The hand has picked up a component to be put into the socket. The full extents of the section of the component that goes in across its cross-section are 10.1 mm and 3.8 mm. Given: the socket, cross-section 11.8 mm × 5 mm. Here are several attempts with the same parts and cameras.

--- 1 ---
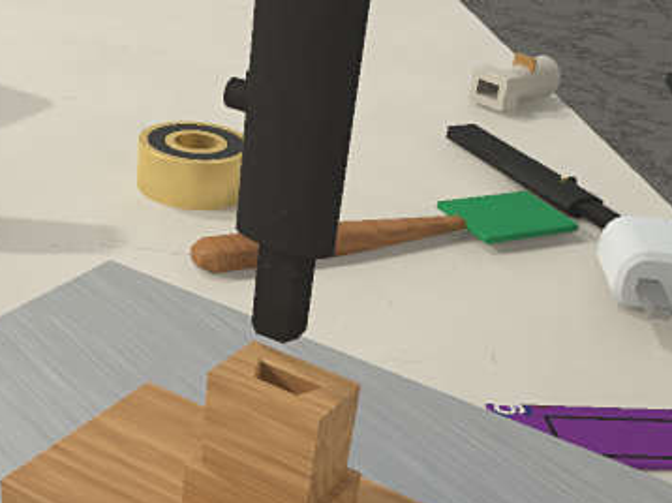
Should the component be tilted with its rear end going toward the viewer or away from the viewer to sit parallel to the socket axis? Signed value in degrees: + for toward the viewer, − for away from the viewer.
0
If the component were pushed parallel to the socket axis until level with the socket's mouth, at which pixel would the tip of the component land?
[272, 342]

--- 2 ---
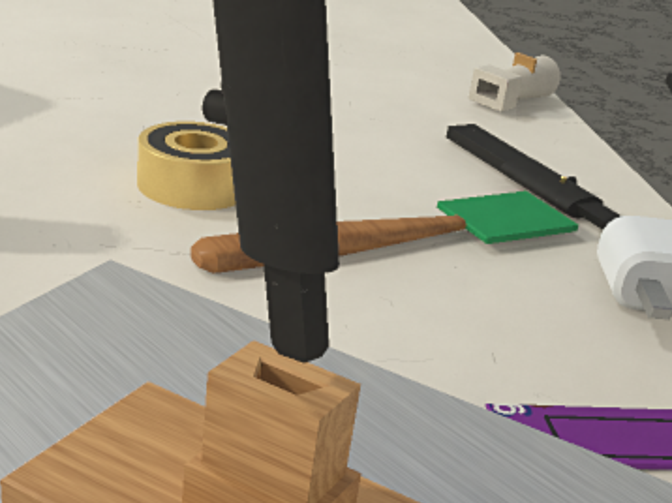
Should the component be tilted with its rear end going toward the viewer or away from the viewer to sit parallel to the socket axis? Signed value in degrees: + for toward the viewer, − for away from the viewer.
-3
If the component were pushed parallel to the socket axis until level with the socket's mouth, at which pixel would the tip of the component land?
[293, 381]

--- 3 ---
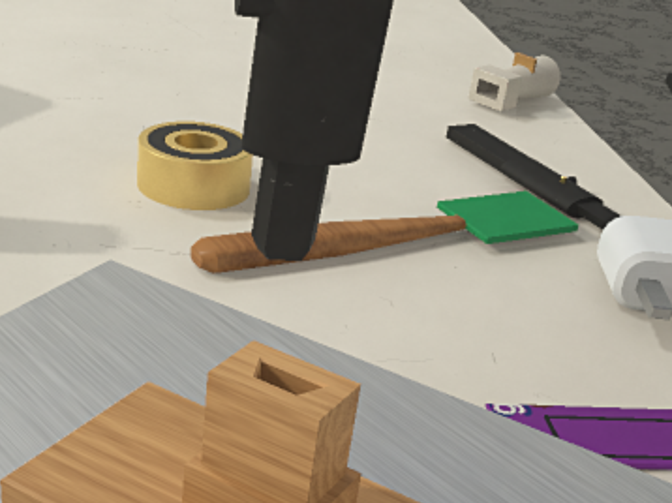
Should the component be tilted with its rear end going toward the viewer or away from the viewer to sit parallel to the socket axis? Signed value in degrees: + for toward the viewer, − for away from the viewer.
-6
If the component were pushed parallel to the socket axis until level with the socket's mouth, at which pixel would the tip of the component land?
[271, 362]

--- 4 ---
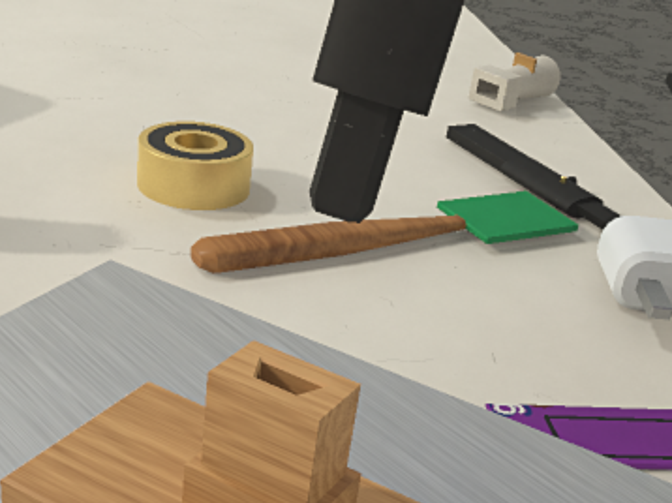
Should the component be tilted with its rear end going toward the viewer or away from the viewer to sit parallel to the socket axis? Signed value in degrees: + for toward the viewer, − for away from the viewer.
14
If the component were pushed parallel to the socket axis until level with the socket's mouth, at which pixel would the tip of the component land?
[312, 370]

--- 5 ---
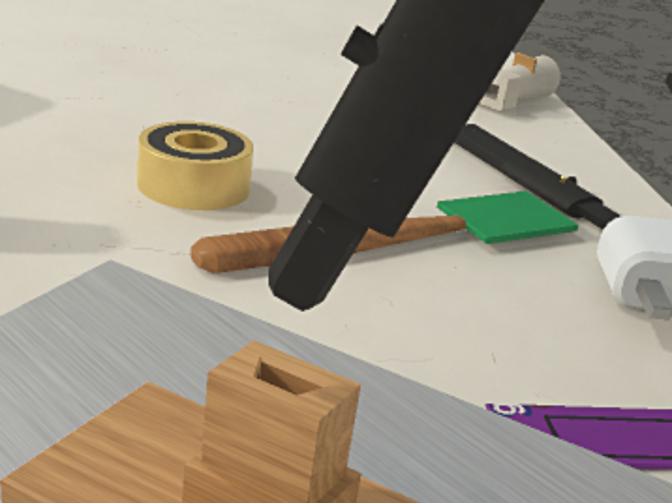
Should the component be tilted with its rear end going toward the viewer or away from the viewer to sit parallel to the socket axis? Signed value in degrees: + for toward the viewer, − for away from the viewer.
6
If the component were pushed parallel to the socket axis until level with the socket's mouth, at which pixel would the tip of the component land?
[281, 363]

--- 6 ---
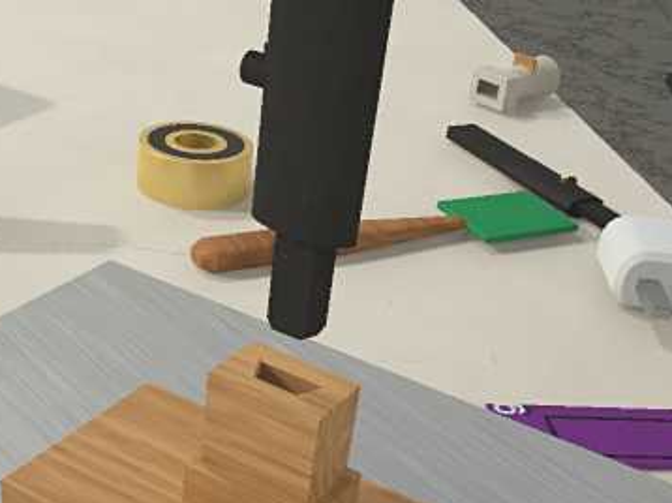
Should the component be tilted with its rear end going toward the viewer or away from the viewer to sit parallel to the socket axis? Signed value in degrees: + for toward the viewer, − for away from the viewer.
0
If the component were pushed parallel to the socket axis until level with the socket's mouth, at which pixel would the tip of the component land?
[284, 378]

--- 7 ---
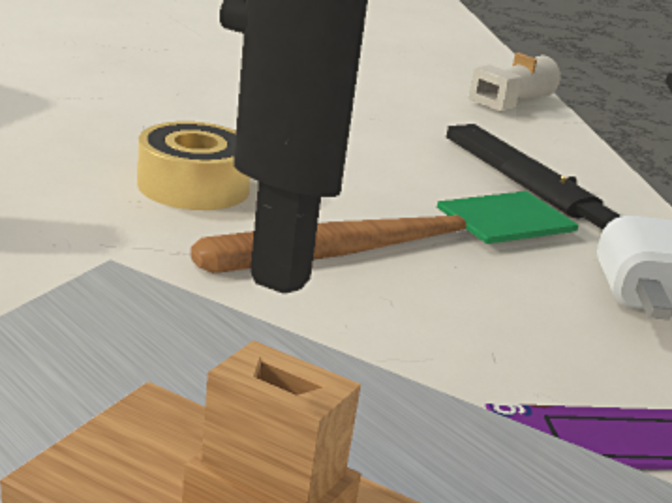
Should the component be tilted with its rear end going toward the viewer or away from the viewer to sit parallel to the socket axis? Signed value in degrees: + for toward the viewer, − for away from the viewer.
0
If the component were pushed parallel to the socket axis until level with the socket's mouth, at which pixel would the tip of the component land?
[265, 370]

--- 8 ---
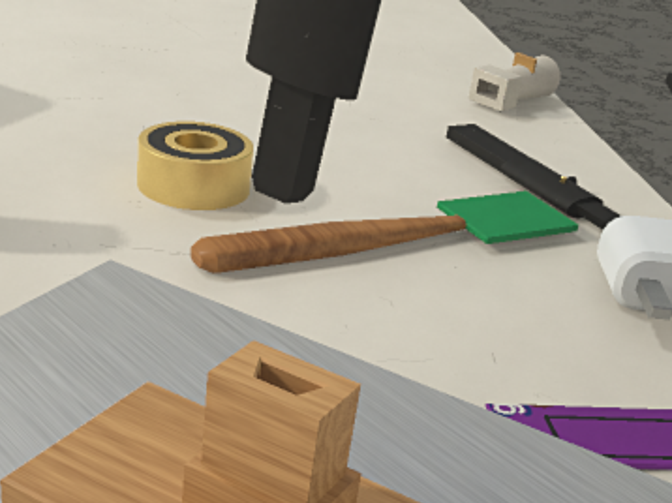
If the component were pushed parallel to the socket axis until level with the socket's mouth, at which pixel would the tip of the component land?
[257, 366]
